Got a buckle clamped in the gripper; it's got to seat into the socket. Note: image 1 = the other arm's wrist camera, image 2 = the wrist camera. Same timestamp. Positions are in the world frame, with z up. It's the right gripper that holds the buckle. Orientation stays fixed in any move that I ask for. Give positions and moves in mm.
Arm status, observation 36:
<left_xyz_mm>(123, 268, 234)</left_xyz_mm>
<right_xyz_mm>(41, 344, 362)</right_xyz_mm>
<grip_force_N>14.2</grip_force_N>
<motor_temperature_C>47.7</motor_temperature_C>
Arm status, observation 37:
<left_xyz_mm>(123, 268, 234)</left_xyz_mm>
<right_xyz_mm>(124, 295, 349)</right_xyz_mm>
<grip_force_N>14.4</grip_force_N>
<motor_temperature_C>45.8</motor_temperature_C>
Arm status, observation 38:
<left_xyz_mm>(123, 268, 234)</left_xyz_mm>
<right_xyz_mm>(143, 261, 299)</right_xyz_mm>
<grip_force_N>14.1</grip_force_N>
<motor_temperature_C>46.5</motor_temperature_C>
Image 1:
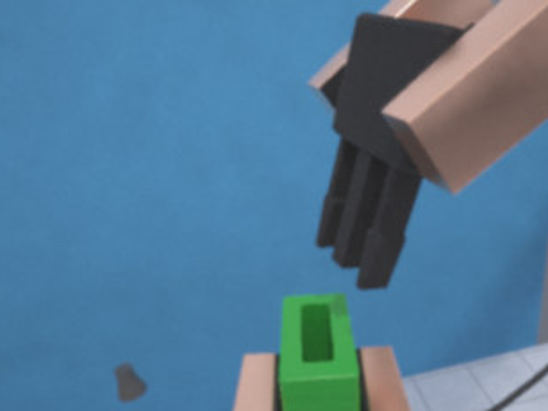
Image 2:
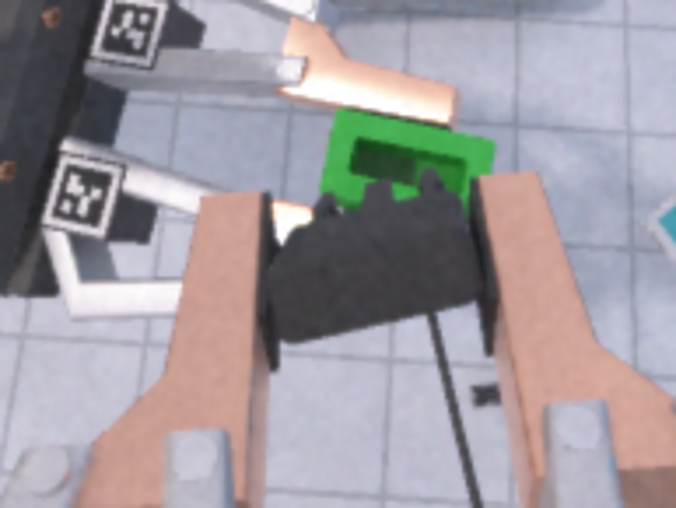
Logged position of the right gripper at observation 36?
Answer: (41, 344, 362)

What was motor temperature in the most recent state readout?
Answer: 46.5 C
